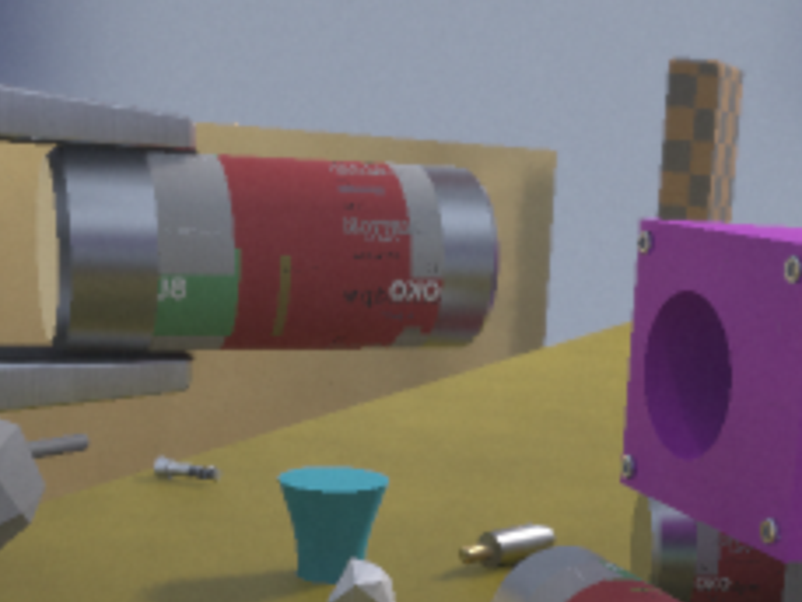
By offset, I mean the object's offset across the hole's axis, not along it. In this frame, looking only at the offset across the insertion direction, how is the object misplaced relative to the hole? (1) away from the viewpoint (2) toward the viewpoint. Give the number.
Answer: 2
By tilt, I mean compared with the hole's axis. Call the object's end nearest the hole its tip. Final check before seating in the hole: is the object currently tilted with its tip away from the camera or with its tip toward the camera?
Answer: It is tilted with its tip 2° toward the camera.
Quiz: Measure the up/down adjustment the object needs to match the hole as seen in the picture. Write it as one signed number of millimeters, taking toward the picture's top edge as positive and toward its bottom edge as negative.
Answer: -25.4 mm
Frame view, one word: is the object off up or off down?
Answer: up
